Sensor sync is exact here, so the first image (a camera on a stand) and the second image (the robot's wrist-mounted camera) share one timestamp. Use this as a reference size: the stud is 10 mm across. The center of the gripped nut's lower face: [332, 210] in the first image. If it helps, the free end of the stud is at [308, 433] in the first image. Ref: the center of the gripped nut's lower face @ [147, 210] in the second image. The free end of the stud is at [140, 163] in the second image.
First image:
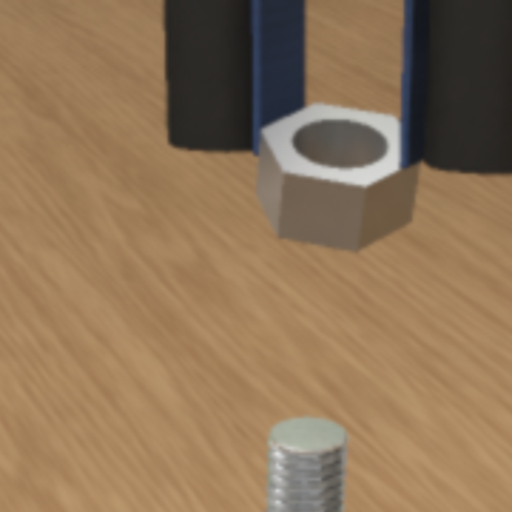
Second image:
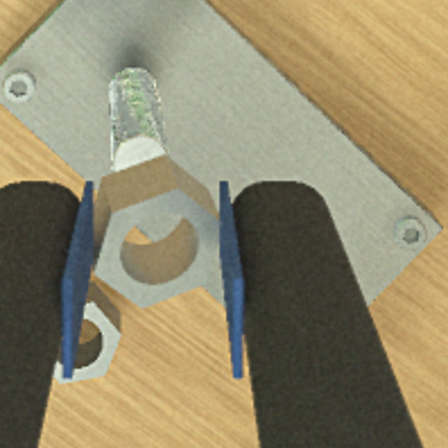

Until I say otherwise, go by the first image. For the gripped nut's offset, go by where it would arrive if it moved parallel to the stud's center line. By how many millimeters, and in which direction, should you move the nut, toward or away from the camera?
4.1 mm toward the camera
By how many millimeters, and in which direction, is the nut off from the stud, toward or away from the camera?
4.1 mm away from the camera
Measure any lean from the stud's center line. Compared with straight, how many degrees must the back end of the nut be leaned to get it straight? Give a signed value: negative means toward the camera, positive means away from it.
+13°
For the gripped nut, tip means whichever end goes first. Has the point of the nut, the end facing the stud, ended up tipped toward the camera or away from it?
Away from it
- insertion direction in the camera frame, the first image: [0.02, 0.83, 0.56]
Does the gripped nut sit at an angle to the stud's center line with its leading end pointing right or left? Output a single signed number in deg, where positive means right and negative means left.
-4
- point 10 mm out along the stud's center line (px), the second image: [143, 189]
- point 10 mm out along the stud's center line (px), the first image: [311, 356]
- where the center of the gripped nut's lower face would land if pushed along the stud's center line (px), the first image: [323, 419]
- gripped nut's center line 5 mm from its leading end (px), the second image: [154, 232]
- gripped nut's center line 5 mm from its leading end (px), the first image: [337, 171]
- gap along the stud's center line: 26.3 mm
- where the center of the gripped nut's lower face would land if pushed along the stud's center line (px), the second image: [139, 137]
